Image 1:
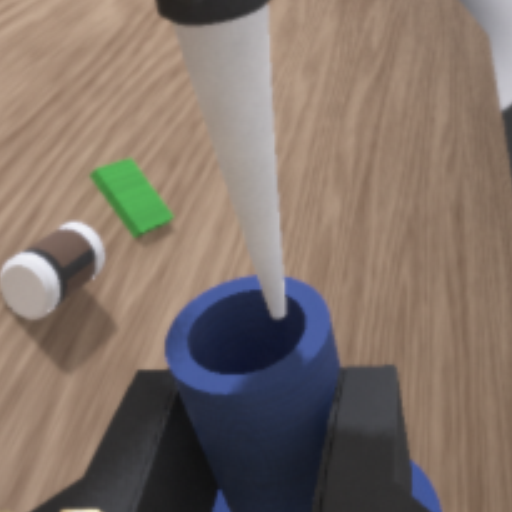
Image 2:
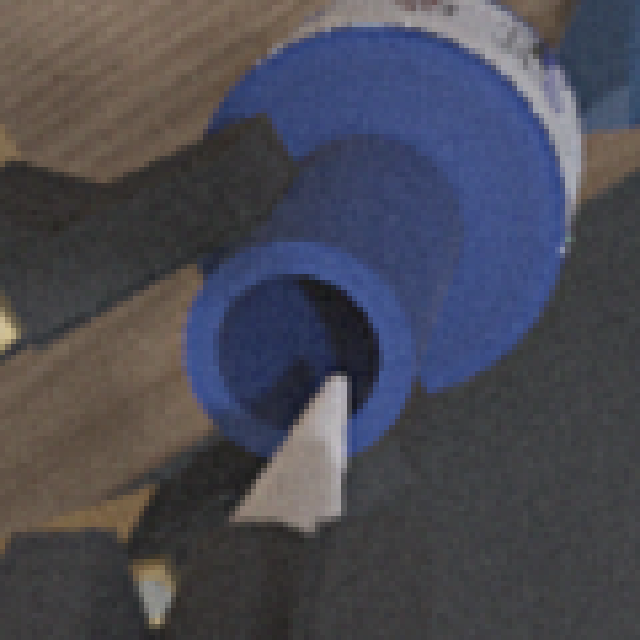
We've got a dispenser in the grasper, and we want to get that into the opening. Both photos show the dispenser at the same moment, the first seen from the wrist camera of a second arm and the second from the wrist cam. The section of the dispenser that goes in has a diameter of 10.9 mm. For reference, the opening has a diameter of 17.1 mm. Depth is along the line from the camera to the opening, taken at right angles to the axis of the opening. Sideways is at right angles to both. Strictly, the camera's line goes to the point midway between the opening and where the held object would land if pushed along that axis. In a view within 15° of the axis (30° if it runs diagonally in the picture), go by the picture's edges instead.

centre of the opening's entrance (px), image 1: (246, 330)
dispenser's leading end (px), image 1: (278, 313)
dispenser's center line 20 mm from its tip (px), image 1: (253, 191)
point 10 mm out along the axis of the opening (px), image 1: (229, 275)
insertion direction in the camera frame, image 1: [0.06, 0.67, 0.74]
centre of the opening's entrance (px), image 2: (297, 354)
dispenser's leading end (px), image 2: (336, 386)
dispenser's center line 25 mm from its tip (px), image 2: (301, 488)
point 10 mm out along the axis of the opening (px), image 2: (277, 390)
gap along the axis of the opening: 0.0010 m
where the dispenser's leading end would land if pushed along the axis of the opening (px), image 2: (338, 383)
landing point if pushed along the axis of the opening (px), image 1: (280, 318)
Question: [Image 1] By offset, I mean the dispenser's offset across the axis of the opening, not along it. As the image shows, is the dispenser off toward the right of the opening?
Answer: Yes
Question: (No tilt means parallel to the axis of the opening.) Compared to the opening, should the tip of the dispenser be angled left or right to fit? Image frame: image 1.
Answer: Right.
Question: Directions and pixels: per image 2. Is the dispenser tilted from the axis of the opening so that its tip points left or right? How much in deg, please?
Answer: 2° left
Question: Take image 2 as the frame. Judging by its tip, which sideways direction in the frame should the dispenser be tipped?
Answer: Right
